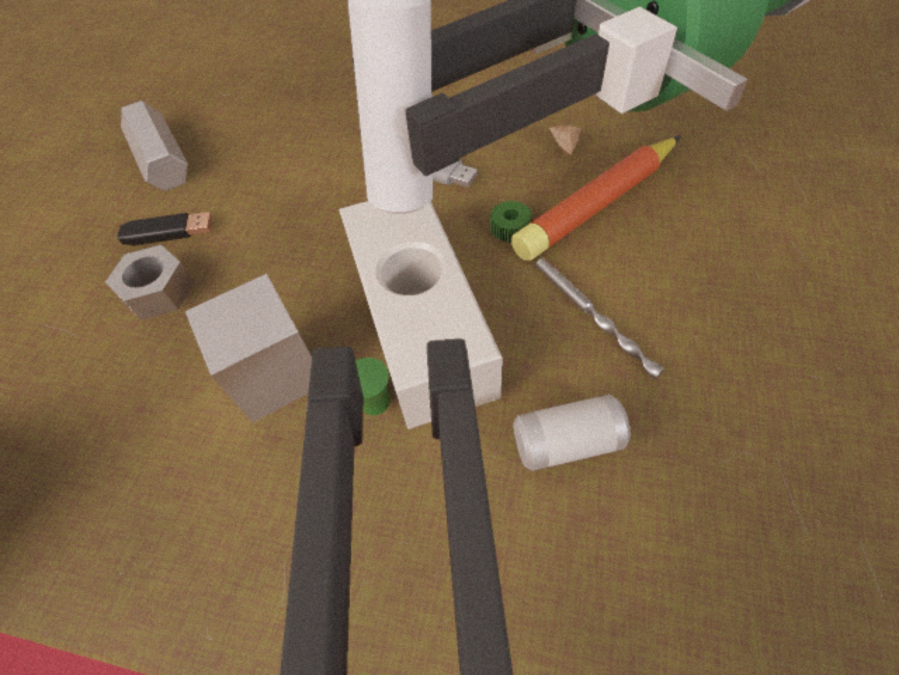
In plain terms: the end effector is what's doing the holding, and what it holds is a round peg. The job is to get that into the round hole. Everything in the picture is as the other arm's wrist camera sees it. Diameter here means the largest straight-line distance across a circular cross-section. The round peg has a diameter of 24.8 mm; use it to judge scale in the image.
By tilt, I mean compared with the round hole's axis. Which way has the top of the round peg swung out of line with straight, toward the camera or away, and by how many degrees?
Away from the camera, 15°

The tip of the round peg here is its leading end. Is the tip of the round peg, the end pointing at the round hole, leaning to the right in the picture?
No

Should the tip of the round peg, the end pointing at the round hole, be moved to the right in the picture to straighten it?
Yes
